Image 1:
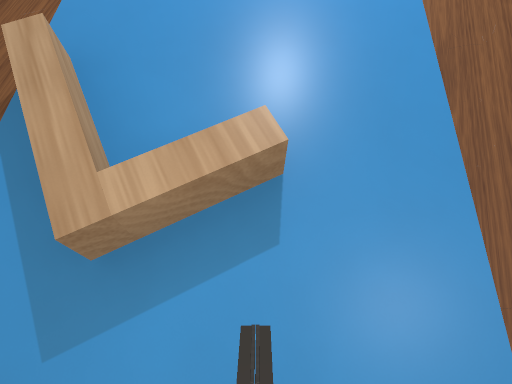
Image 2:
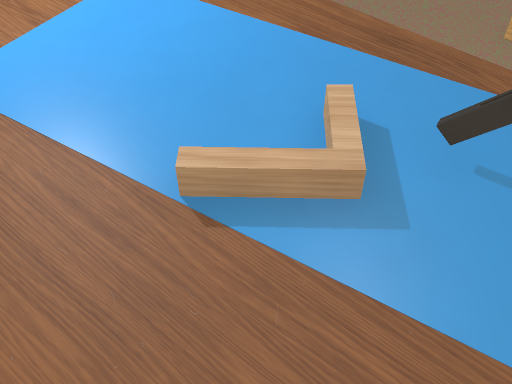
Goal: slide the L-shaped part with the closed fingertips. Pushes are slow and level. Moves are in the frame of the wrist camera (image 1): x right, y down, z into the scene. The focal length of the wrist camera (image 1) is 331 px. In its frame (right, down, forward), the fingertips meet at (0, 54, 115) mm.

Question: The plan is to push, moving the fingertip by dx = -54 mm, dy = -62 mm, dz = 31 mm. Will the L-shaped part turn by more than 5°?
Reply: No

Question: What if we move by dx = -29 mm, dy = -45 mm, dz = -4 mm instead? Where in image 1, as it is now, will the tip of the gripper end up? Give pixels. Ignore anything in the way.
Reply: (168, 218)
